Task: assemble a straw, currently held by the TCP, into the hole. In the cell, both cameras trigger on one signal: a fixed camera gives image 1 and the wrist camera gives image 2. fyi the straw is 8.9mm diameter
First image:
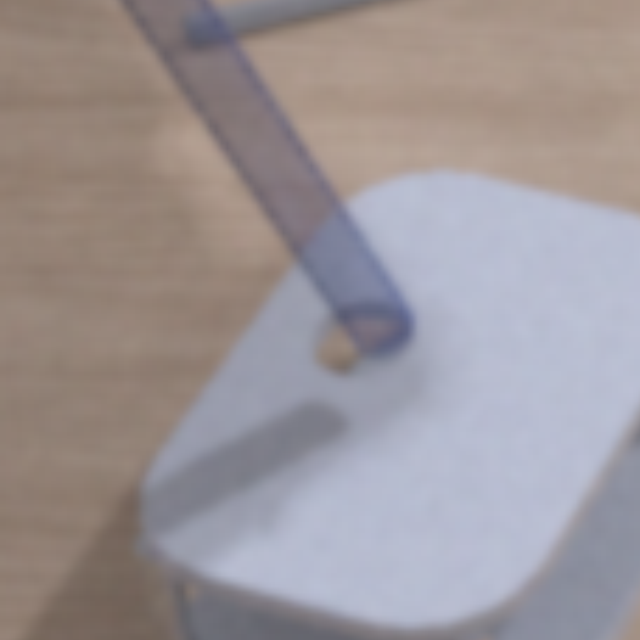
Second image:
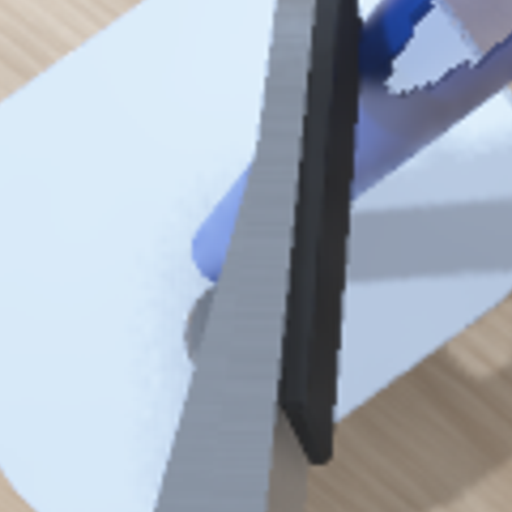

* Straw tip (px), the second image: (228, 248)
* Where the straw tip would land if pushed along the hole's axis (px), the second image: (245, 241)
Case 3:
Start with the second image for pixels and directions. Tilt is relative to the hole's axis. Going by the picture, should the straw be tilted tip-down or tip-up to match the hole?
tip-up
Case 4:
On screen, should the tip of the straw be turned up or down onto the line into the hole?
up
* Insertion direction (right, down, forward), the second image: [-0.02, 0.05, 1.00]
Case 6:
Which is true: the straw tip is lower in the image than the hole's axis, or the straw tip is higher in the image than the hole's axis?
Higher
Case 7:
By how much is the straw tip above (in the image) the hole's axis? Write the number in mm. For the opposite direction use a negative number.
11.8
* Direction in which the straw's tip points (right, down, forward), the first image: [0.13, 0.55, 0.83]
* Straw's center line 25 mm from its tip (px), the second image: (252, 225)
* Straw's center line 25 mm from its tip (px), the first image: (328, 245)
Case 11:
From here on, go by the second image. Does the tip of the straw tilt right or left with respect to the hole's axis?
Left
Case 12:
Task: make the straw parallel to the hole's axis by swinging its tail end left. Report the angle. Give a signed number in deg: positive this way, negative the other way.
16
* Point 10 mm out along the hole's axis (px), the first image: (351, 287)
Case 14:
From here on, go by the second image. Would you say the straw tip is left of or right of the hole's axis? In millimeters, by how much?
0.4 mm right
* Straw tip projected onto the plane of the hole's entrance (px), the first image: (396, 390)
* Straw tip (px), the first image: (384, 329)
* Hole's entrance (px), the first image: (361, 337)
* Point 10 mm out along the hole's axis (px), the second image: (227, 344)
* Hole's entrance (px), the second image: (241, 334)
